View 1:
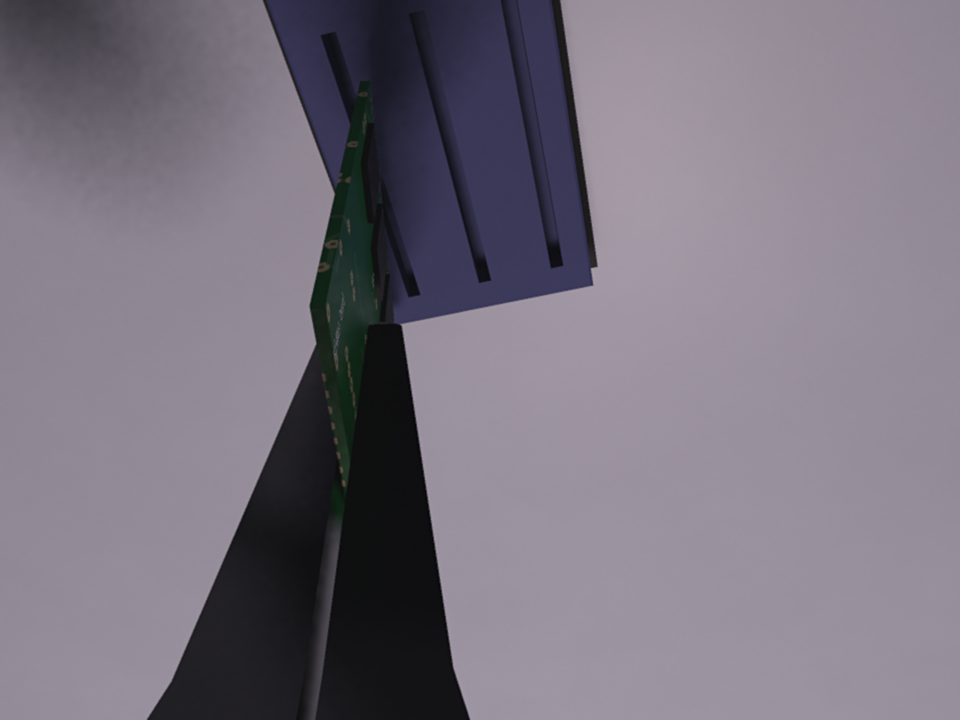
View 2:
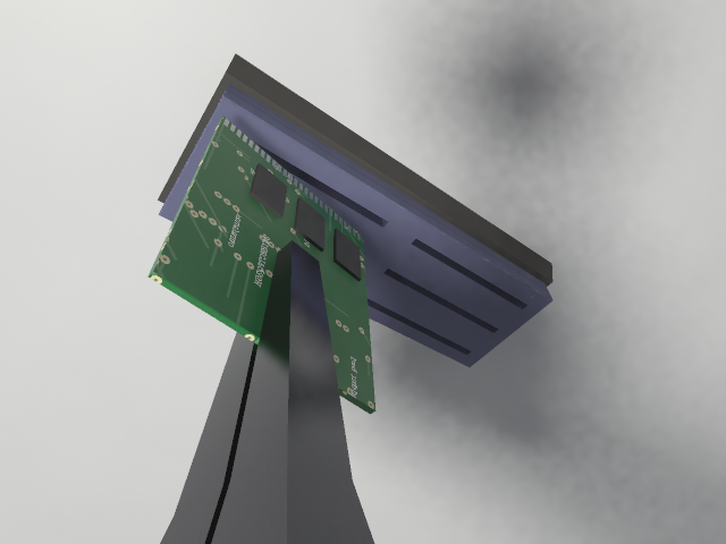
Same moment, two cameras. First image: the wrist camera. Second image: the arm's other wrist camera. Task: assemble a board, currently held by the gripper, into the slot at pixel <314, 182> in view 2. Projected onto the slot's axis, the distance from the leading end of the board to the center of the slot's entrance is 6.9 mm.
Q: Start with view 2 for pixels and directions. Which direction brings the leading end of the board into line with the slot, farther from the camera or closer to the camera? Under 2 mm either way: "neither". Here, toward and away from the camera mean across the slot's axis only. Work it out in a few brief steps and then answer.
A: View 2: leading end at (297, 183), slot at (314, 182)
View 1: leading end at (380, 224), slot at (376, 180)
Let g be the gap along the axis, d the offset away from view 2's camera, and s the offset to the right in view 2
s ≈ -4.8 mm
In view 2 it looks 0.6 mm out along the axis: 0.48 g + 0.88 d + 0.03 s = 0.6
In view 1 it looks 7.8 mm out along the axis: 0.44 g - 0.71 d - 0.55 s = 7.8
Solving: g = 7.0 mm, d = -3.0 mm
Answer: Farther

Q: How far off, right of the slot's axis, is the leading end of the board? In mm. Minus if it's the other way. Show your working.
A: Leading end at (297, 183), slot at (314, 182)
Gap along the axis ≈ 6.9 mm
Pushed straight in, it lands at (299, 171)
Its miss has a component of 16.2 px left
Scale that way ≈ 3.37 px/mm
Offset = 16.2 / 3.37 = 4.8 mm
Answer: -4.8

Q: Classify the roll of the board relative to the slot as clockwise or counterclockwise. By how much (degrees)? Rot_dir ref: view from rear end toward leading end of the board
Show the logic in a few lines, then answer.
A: Across its leading end, its midline runs from (223, 119) to (359, 236)
Matched to the slot, that would run from (213, 133) to (370, 225)
So it's rolled about 12° clockwise
Answer: 12 deg clockwise

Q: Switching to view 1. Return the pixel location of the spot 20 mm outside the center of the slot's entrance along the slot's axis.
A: (368, 233)

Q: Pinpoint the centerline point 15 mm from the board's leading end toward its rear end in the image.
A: (375, 267)

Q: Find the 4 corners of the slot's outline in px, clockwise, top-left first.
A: (320, 35), (335, 31), (420, 295), (408, 297)

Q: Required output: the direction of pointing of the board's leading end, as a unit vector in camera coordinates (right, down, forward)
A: [-0.04, -0.63, 0.78]

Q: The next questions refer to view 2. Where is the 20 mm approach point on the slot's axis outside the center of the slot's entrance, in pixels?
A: (312, 218)

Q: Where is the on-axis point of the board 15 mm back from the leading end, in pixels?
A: (294, 211)

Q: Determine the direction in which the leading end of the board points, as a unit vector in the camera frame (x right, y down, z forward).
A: [-0.04, -0.63, 0.78]

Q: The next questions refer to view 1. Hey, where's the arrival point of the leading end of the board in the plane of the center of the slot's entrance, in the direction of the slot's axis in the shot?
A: (382, 206)
